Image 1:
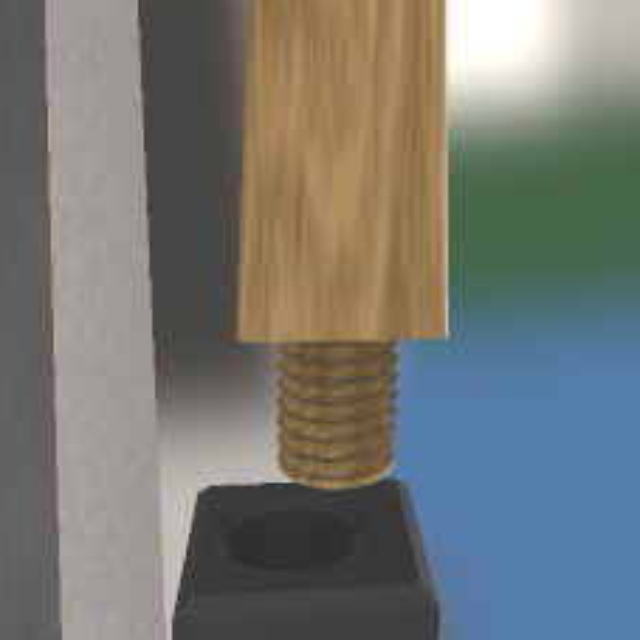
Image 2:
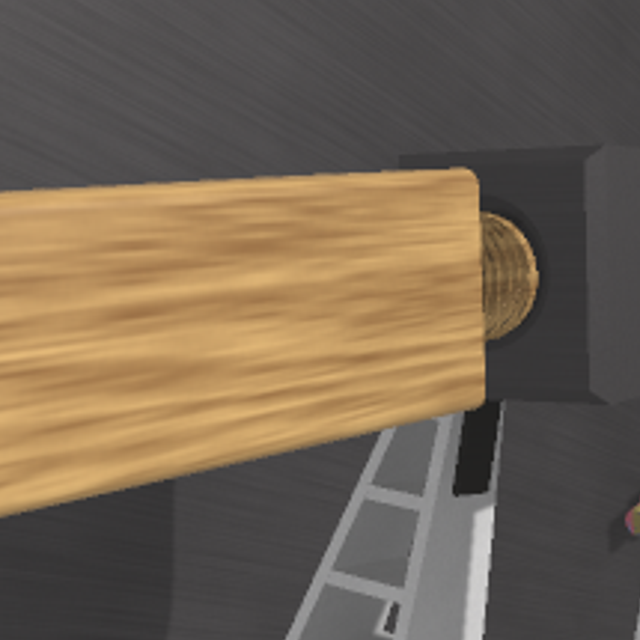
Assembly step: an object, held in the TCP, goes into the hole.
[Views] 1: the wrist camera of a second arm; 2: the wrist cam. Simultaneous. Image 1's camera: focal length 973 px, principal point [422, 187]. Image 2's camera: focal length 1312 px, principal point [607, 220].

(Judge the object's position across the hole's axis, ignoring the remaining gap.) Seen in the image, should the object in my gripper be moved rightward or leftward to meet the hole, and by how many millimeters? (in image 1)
Leftward, 6 mm
